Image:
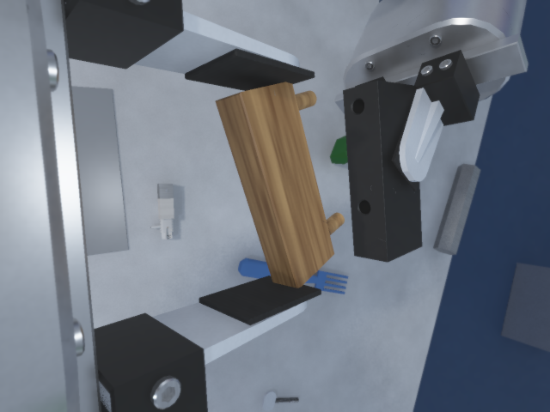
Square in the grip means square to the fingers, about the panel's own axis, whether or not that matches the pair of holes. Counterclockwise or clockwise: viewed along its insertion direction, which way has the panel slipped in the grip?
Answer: It has slipped counterclockwise in the grip.
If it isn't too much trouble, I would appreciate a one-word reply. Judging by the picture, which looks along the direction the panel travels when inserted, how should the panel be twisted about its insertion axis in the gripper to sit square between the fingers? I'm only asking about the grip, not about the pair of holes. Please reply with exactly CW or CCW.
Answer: CW
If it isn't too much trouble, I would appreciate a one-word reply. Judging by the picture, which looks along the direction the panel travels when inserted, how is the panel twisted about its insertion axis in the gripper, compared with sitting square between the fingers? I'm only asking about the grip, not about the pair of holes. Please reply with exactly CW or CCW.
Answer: CCW
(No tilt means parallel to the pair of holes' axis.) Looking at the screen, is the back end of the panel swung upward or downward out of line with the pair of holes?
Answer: downward
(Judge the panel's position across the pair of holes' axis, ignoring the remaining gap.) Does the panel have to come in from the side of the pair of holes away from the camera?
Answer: No
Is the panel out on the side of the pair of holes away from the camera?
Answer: No
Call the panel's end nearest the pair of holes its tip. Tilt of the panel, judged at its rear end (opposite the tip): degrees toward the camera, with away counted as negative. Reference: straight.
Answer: 9.1°
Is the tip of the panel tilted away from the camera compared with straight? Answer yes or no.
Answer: yes
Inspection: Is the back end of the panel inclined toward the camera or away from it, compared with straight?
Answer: The back end is inclined 9.1° toward the camera.
